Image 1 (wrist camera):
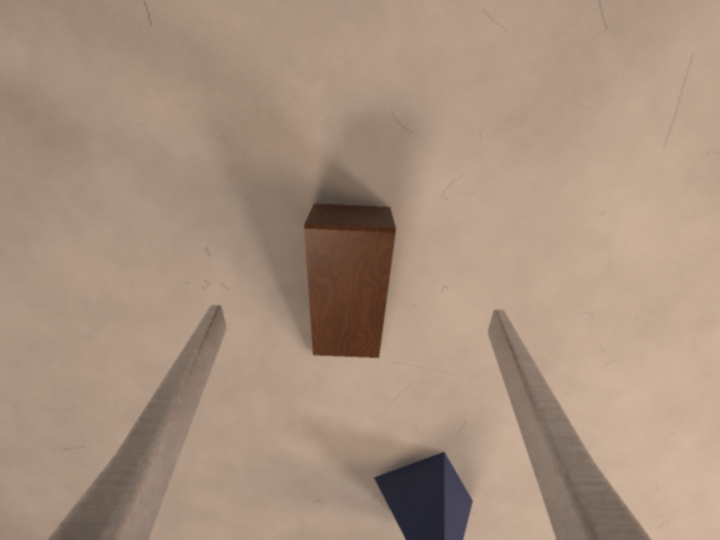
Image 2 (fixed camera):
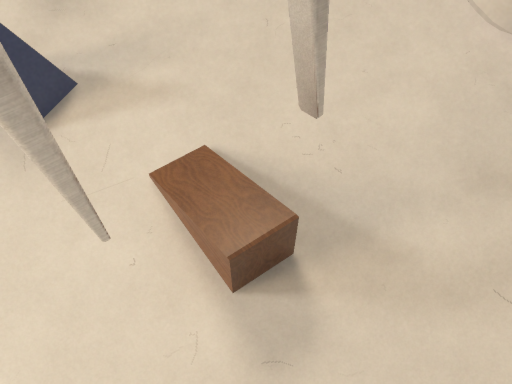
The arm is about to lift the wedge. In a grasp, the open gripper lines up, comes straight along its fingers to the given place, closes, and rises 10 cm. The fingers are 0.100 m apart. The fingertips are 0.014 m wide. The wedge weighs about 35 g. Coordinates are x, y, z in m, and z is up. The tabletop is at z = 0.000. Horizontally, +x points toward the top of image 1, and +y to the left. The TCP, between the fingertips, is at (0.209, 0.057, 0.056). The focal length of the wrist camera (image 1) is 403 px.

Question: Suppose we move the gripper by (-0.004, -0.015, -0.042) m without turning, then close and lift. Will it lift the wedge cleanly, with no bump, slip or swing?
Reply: Yes.

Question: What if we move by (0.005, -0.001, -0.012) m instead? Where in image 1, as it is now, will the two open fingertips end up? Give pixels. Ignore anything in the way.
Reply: (233, 290) and (484, 294)

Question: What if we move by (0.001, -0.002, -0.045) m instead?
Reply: (256, 268) and (466, 272)

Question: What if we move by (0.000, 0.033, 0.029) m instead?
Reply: (86, 361) and (410, 366)

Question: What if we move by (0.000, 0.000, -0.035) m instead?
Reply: (247, 278) and (468, 282)

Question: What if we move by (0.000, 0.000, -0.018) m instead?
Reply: (236, 295) and (477, 299)

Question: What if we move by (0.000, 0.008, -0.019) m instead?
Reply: (218, 294) and (457, 298)

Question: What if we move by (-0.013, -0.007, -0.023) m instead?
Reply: (260, 315) and (488, 318)

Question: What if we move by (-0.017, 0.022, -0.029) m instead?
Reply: (200, 318) and (419, 321)
